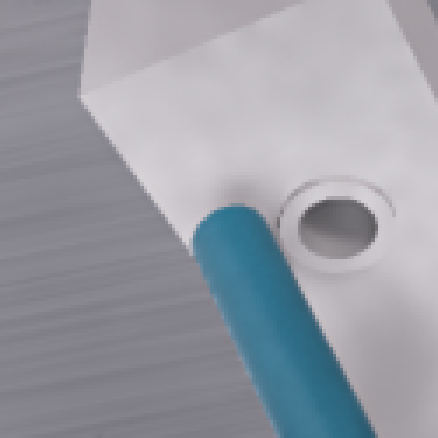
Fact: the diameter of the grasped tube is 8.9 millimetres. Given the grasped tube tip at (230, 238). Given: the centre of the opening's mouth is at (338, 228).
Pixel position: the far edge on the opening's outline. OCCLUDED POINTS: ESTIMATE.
(337, 259)
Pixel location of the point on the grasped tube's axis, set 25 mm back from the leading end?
(303, 387)
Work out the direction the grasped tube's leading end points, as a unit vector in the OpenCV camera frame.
[-0.37, -0.70, 0.61]
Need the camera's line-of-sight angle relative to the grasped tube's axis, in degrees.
41°
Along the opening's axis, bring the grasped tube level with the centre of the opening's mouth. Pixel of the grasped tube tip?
(231, 165)
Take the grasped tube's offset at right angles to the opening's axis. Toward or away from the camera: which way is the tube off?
Toward the camera
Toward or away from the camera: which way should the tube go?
Away from the camera
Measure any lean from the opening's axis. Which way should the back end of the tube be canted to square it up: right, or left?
It should be canted left.
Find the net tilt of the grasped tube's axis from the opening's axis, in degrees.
18°
